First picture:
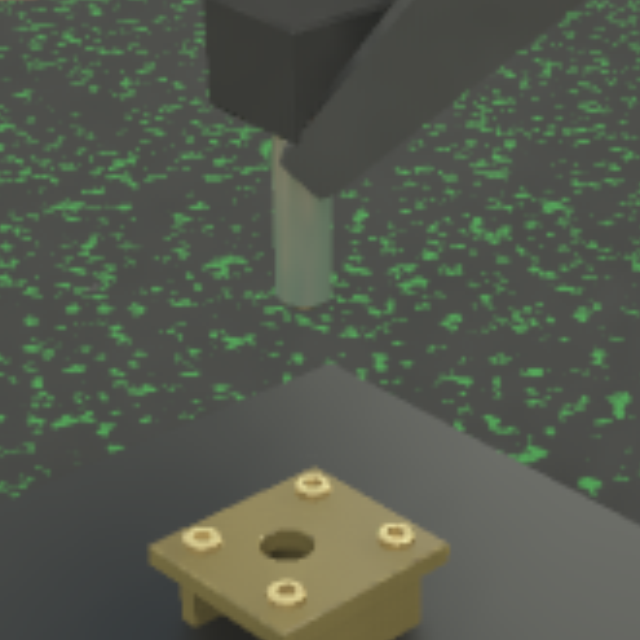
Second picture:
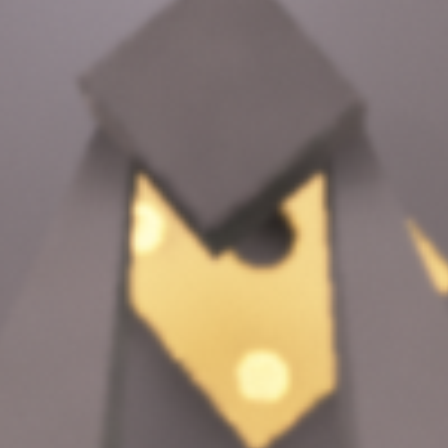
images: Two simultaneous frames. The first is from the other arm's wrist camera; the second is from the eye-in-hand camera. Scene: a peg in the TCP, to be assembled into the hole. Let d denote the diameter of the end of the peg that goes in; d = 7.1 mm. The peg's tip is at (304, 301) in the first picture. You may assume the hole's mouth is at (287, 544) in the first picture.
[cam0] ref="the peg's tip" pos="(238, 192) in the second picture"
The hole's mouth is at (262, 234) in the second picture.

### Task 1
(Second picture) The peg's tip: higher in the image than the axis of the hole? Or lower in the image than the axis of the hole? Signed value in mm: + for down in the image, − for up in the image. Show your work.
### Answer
Tip at (238, 192), hole at (262, 234)
Gap along the axis ≈ 39.2 mm
Pushed straight in, it lands at (237, 262)
Its miss has a component of 28.0 px down in the image
Scale that way ≈ 9.05 px/mm
Offset = 28.0 / 9.05 = 3.1 mm
Final answer: 3.1
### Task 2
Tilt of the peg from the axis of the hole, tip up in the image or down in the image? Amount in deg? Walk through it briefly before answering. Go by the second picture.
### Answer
Tip at (238, 192)
30 mm back along its center line: (224, 114)
If it were straight, that would be at (240, 114)
The difference has a component of 0.4 px up in the image
At about 12.89 px/mm, that's 0.4 / 12.89 = 0.0 mm
Its top leans asin(0.0 / 30) = 0° that way
Final answer: 0°
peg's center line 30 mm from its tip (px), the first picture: (299, 66)
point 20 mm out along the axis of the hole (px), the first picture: (283, 422)
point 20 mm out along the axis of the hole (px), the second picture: (265, 199)
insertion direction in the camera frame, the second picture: [0.00, 0.23, 0.97]
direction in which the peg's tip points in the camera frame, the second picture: [0.04, 0.23, 0.97]
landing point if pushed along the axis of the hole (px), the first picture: (309, 554)
